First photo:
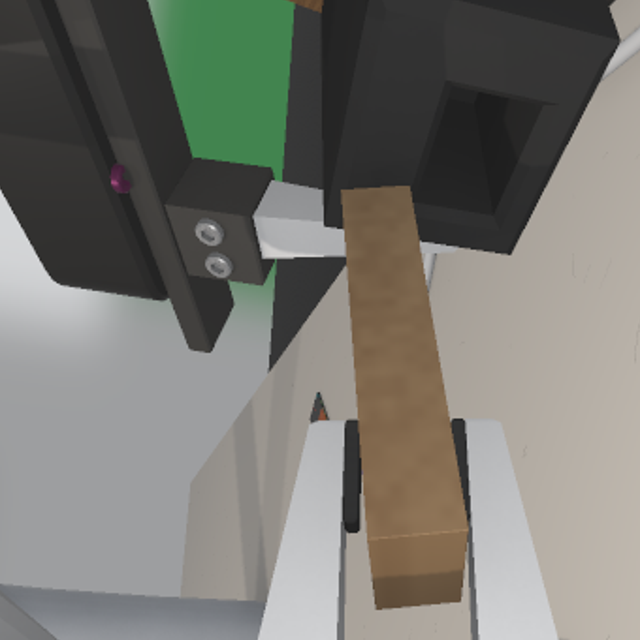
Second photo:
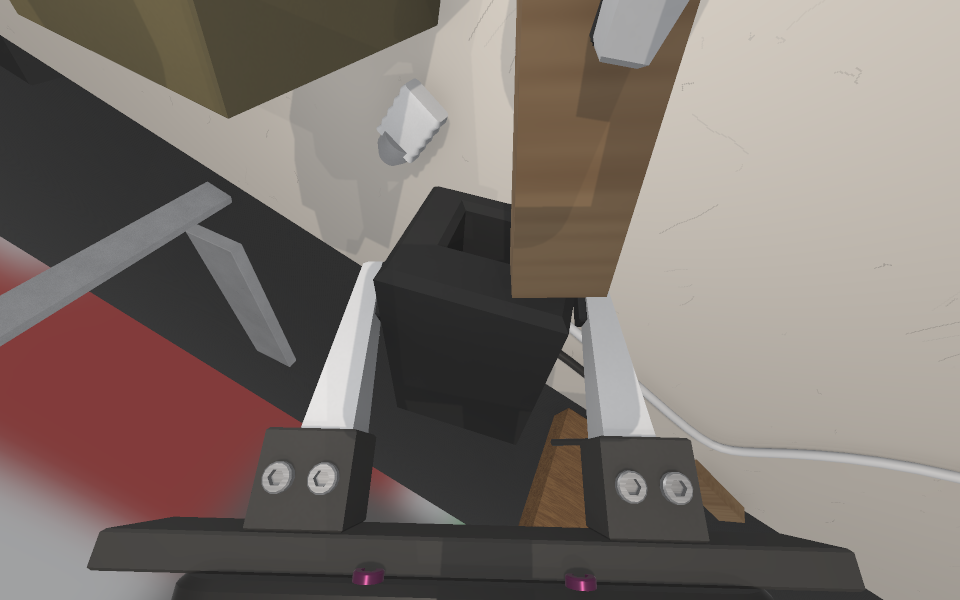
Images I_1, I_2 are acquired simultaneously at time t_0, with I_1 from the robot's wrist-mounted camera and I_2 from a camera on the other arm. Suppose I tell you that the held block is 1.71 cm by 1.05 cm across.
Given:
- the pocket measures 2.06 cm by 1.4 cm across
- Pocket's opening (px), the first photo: (475, 163)
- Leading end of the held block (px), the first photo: (378, 234)
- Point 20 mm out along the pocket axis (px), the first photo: (491, 259)
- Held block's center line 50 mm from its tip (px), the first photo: (407, 485)
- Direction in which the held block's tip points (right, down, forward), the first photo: [-0.10, -0.81, 0.58]
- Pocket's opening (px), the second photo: (500, 233)
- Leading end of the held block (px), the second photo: (555, 277)
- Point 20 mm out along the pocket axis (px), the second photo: (515, 150)
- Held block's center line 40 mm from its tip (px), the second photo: (594, 26)
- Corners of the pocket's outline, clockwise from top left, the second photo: (466, 205), (550, 226), (540, 266), (446, 242)
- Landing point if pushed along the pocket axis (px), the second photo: (551, 289)
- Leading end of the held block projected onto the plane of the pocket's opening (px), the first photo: (377, 219)

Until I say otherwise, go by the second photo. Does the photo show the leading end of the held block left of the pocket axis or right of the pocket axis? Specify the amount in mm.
Right, 13.1 mm

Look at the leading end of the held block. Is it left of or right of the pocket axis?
Right

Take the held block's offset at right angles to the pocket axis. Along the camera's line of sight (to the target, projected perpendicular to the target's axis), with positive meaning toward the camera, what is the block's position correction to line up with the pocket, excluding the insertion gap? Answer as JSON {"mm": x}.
{"mm": -13.0}

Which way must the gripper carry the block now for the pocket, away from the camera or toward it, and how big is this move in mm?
Away from the camera, 13.0 mm.

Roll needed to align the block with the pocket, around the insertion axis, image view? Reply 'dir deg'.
cw 15

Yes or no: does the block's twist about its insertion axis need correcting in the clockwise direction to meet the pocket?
Yes

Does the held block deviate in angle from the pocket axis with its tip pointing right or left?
Right

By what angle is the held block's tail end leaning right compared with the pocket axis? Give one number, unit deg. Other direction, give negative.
-8
